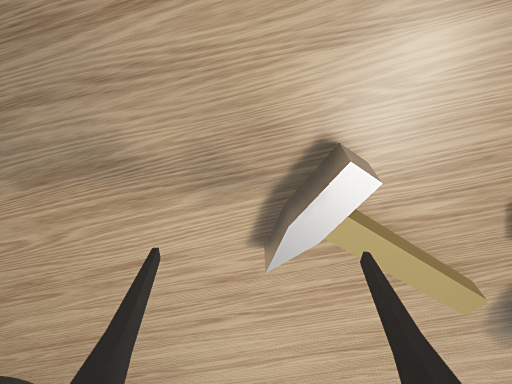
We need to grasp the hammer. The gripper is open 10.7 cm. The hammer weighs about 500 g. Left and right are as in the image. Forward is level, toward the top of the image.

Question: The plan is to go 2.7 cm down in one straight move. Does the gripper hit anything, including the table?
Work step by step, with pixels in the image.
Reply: Path of the gripper's tip: [261, 254] to [260, 221]
Height above the table: 6.6 cm to 3.8 cm
Nothing is in the way.
Answer: No
